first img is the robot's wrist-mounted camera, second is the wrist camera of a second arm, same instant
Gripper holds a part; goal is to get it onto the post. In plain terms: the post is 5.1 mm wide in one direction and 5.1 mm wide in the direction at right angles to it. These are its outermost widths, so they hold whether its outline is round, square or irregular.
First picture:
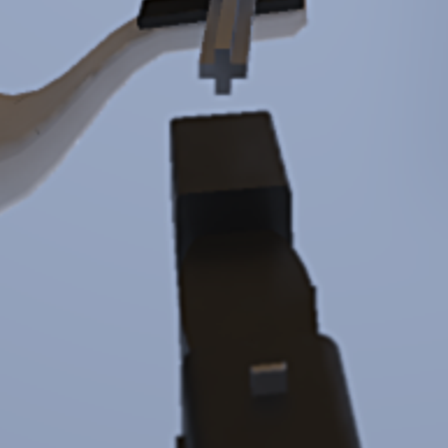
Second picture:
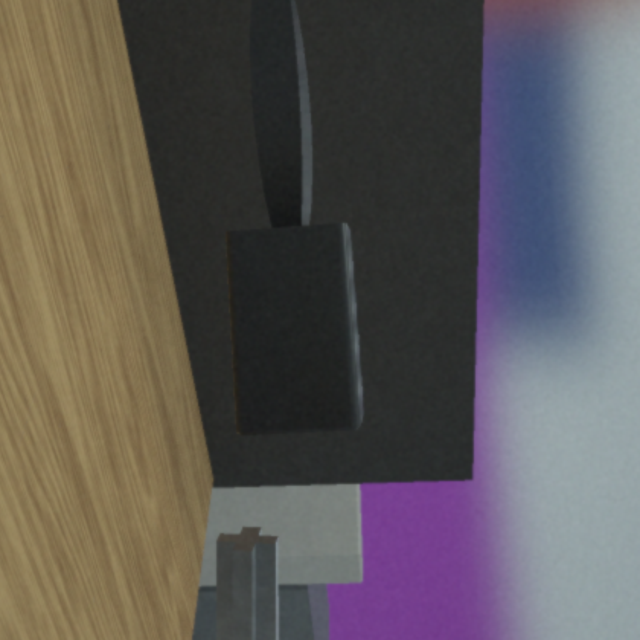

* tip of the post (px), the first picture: [222, 71]
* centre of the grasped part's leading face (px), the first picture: [221, 162]
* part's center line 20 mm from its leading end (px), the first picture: [238, 265]
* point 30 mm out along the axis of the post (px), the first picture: [197, 233]
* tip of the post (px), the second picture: [247, 538]
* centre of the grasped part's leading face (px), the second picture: [303, 424]
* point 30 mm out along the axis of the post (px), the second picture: [246, 190]
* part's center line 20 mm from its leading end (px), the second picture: [288, 194]
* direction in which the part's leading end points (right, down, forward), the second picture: [0.06, 0.99, -0.13]
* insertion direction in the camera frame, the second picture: [0.00, 1.00, 0.02]
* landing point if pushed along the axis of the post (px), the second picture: [303, 538]
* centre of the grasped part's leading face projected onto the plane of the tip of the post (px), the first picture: [228, 114]
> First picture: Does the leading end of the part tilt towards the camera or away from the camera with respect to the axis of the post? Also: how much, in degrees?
6° away
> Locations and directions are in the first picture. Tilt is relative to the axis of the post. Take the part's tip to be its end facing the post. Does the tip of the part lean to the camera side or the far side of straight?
It leans to the far side, by 6°.
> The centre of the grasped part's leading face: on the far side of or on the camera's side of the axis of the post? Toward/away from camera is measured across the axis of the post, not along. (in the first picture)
far side
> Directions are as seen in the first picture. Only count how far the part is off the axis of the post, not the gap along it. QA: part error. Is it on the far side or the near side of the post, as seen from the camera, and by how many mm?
Far side, 4.7 mm
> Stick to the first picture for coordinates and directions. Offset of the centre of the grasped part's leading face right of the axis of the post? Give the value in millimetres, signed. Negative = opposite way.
1.3
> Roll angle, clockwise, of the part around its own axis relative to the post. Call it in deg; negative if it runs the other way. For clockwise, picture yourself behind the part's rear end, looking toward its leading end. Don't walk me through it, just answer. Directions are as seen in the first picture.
-1
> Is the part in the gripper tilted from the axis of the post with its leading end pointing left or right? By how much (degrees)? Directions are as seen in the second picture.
3° right
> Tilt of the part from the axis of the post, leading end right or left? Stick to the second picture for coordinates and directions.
right
